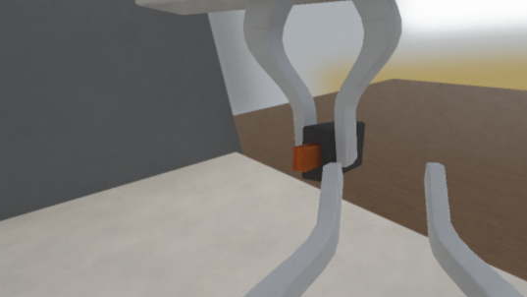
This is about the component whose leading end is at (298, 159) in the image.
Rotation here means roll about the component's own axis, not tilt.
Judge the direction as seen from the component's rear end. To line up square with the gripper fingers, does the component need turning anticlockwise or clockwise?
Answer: clockwise
